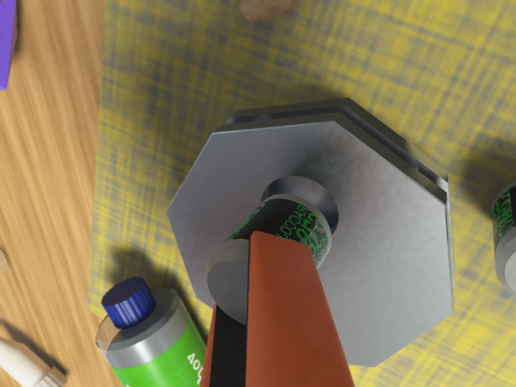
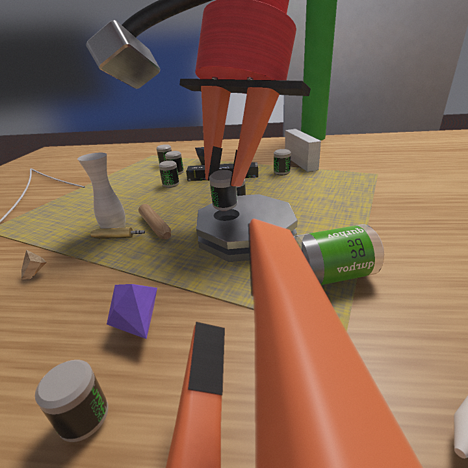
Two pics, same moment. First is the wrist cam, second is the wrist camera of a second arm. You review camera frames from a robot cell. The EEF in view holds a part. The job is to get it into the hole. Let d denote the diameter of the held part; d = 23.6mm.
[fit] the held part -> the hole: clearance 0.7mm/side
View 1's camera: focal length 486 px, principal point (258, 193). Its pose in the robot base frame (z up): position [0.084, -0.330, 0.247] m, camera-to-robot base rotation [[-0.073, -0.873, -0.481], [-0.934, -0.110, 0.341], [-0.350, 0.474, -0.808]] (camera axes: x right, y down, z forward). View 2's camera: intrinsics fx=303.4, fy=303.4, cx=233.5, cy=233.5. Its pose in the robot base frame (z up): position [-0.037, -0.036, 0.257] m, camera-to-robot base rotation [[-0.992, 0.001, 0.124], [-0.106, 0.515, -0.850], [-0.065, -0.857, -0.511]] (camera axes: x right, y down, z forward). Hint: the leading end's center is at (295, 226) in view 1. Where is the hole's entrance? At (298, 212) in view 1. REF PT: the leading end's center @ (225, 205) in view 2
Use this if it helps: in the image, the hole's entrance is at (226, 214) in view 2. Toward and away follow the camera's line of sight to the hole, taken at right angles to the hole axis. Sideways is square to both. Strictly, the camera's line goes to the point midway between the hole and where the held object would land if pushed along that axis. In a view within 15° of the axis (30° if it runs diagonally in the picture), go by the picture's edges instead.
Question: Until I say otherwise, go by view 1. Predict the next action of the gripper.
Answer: Tilt the part's tail end 6 degrees right and 4 degrees to the near side, pivoting on its leading end. Shift the part 1 mm left and 1 mm to the far side. Then push it straight in.
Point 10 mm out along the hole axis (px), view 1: (288, 229)
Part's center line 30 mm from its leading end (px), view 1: (245, 290)
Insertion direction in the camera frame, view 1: [0.35, -0.47, 0.81]
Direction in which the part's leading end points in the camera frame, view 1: [0.47, -0.47, 0.75]
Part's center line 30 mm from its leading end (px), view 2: (222, 176)
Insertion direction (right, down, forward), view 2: [0.06, 0.86, 0.51]
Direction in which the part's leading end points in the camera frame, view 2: [0.07, 0.78, 0.62]
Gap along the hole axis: 9 mm
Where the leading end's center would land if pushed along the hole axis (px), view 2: (225, 213)
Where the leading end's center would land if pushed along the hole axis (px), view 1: (304, 210)

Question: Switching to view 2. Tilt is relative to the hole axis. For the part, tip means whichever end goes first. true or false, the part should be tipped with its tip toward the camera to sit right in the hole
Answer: true
